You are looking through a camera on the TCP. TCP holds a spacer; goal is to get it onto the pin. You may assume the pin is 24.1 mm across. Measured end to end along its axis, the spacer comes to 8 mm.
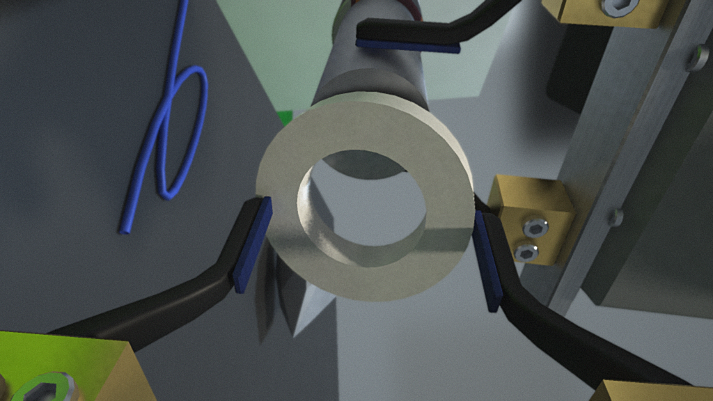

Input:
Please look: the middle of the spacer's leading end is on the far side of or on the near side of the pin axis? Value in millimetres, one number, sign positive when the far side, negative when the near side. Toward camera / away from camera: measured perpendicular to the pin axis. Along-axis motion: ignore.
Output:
12.1
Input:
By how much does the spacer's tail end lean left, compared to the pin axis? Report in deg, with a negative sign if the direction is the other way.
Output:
9
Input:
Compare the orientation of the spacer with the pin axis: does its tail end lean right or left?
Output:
left
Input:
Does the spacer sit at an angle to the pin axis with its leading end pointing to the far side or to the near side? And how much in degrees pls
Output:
10° to the far side
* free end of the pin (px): (368, 128)
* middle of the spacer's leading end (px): (367, 194)
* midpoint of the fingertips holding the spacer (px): (371, 211)
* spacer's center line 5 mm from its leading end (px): (363, 204)
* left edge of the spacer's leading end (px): (271, 179)
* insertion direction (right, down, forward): [0.07, -0.60, 0.80]
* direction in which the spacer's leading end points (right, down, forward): [0.21, -0.43, 0.88]
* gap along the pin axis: 4.9 mm
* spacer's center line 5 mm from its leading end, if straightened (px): (366, 209)
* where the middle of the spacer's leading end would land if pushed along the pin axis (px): (369, 180)
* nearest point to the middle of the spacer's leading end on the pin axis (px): (367, 141)
